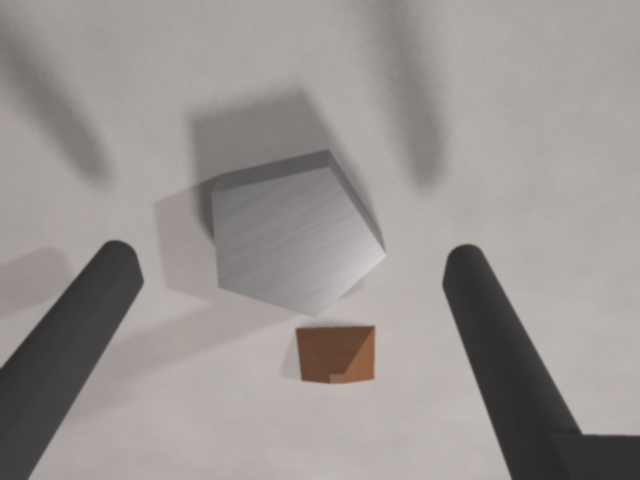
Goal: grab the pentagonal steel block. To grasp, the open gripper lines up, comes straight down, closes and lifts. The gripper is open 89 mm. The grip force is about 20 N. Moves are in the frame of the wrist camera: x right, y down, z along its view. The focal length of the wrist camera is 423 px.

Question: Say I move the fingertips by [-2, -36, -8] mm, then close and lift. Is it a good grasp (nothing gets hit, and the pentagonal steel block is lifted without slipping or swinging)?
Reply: No.

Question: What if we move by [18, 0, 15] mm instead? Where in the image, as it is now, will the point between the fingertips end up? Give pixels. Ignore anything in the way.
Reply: [350, 265]

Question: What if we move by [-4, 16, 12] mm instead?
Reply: [282, 316]

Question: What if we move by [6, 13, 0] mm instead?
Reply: [312, 313]
